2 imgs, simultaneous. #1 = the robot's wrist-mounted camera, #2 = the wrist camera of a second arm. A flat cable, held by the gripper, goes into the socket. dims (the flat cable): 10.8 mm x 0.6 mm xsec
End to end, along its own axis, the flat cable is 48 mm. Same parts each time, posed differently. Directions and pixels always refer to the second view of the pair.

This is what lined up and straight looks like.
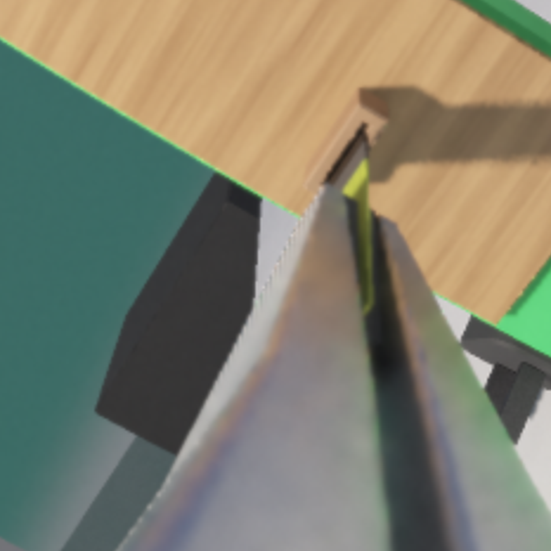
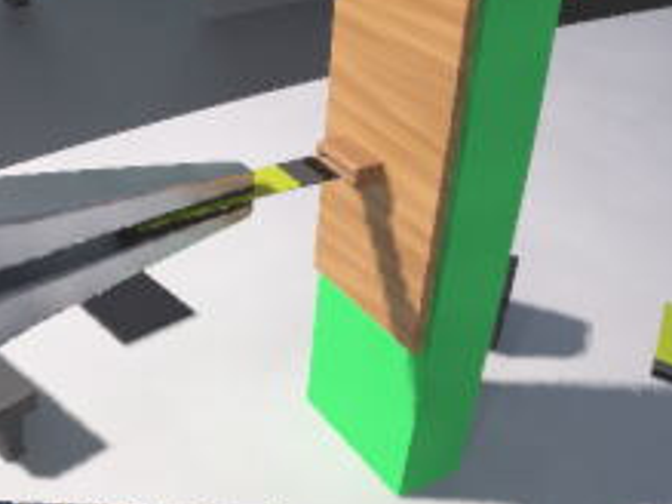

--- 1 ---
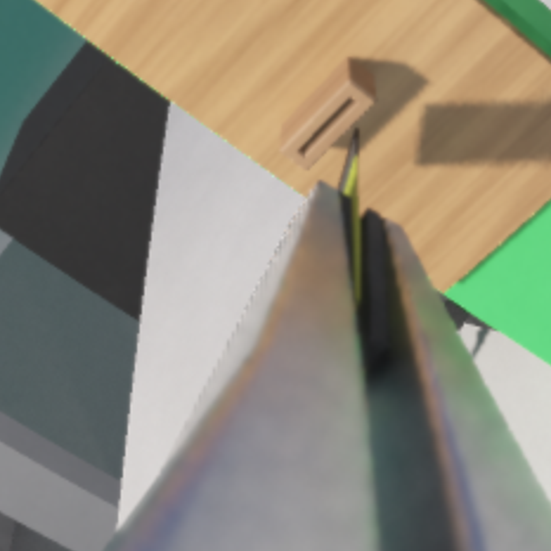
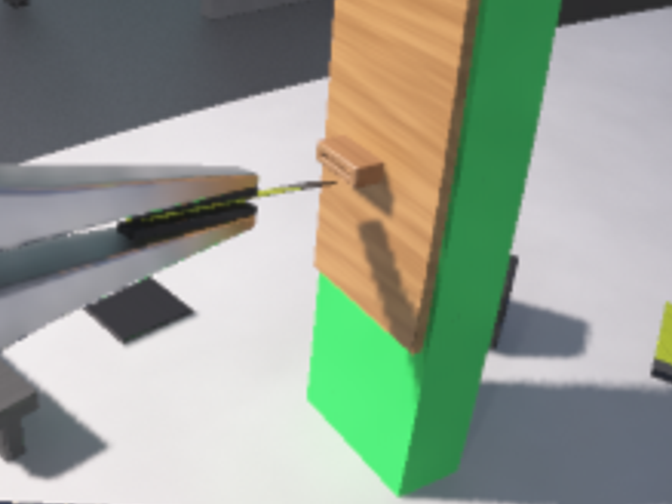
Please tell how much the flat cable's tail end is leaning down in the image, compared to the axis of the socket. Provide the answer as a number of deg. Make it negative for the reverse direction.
-2.9

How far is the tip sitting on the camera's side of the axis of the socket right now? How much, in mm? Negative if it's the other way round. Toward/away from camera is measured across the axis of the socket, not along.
-3.9

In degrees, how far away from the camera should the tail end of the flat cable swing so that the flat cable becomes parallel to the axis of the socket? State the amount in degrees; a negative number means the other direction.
+9.0

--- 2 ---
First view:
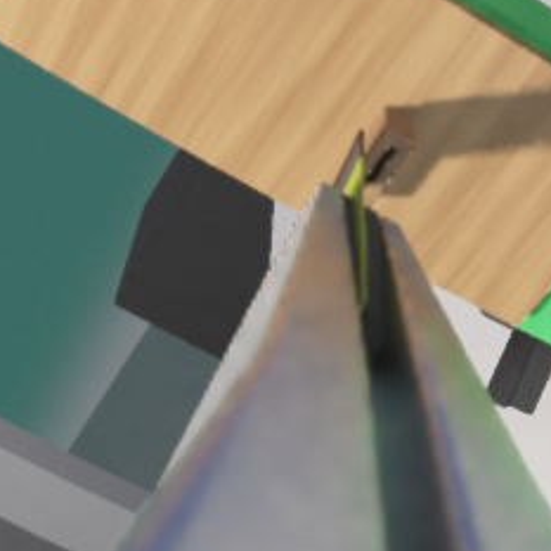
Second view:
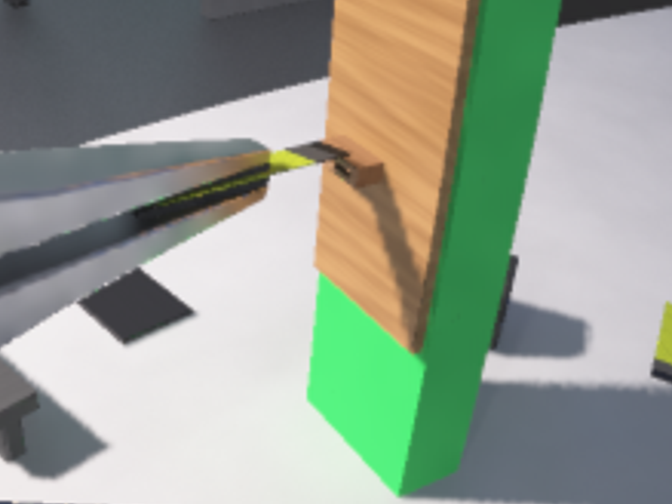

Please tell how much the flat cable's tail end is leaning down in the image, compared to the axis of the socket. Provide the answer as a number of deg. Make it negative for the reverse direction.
+0.9

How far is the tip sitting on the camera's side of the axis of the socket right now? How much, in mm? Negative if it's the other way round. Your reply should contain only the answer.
+3.1

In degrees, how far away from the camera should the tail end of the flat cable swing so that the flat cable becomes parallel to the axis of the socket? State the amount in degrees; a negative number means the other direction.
+6.6
